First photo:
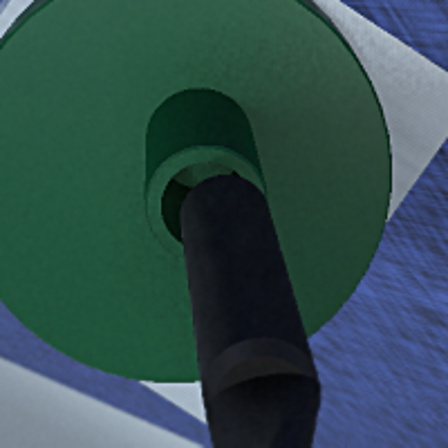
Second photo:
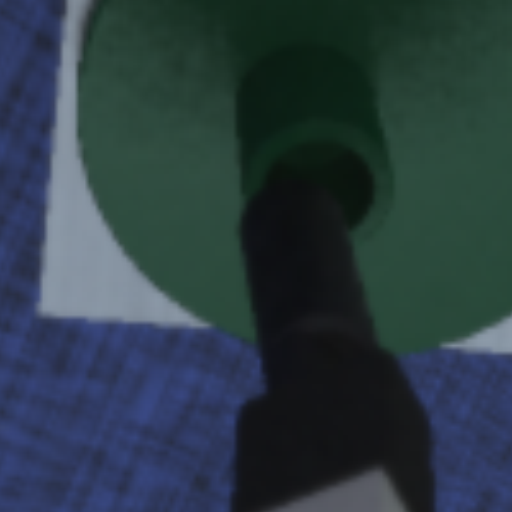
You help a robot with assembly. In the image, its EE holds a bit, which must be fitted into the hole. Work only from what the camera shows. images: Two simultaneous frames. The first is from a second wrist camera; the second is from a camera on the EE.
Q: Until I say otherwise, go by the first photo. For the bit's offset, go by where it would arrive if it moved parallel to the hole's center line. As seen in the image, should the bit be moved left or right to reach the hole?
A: Left

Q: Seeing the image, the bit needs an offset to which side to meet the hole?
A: The left

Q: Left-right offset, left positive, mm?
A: -2.2 mm

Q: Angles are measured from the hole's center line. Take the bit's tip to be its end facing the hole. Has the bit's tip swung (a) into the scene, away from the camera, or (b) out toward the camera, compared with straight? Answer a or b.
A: b

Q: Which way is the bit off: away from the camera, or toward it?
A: toward

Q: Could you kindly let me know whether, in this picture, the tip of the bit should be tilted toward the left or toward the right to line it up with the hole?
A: The tip should be tilted toward the right.
